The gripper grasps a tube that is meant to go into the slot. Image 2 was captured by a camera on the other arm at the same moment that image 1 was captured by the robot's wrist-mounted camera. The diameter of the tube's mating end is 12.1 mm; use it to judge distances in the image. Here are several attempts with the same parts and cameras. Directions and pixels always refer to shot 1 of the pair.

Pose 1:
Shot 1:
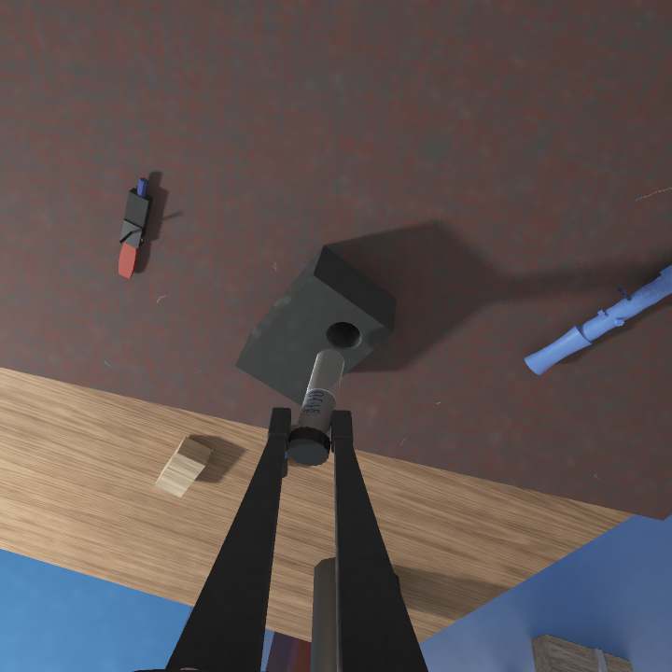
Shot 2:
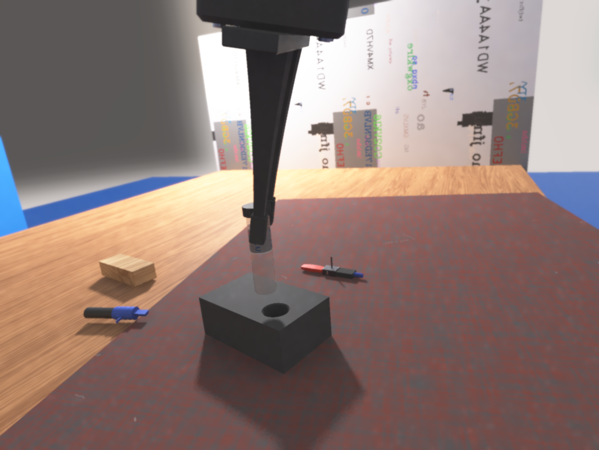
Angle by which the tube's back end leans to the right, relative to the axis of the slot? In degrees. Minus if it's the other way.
-0.5

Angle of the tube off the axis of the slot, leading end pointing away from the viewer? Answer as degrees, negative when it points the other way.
0.0

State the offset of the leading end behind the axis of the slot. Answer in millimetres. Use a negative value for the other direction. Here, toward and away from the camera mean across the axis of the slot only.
5.7

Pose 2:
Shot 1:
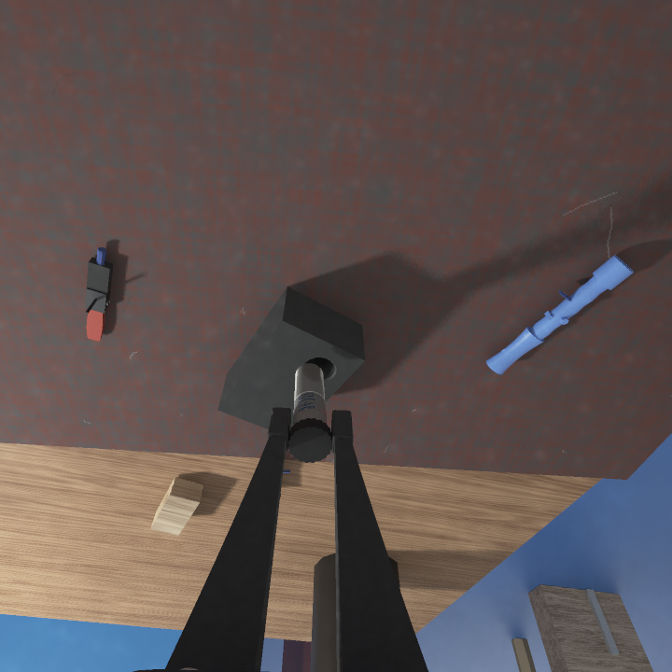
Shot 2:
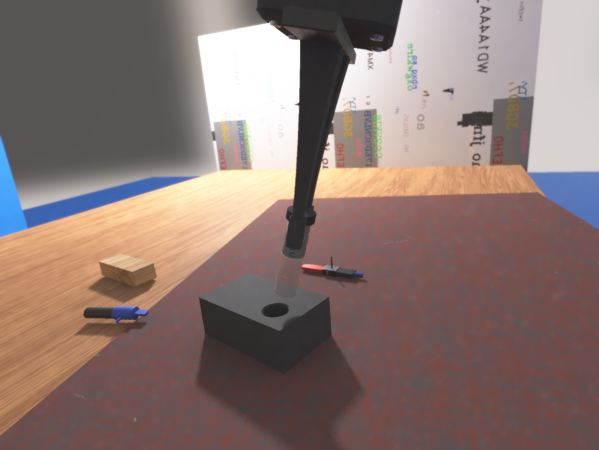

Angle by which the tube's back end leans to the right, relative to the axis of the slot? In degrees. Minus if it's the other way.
2.4

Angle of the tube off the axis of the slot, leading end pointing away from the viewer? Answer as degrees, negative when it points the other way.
16.2

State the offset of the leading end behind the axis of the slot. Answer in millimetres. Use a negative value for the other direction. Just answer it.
-5.3

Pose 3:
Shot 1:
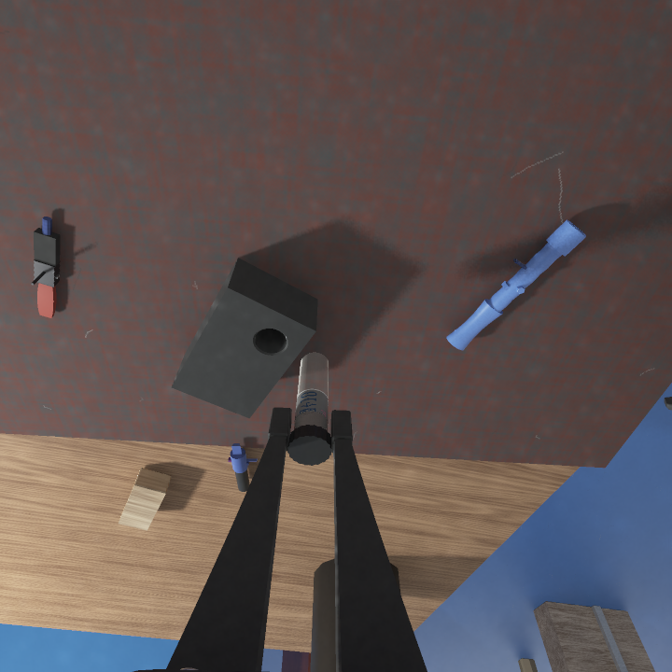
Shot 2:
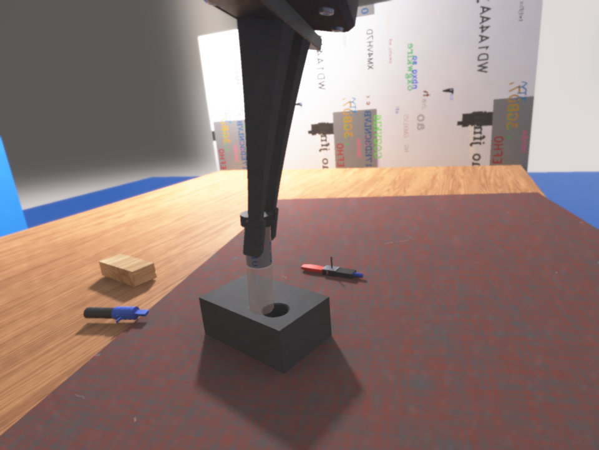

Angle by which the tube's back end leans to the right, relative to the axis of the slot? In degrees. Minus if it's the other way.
-0.5

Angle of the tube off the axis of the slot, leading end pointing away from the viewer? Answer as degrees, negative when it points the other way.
3.5
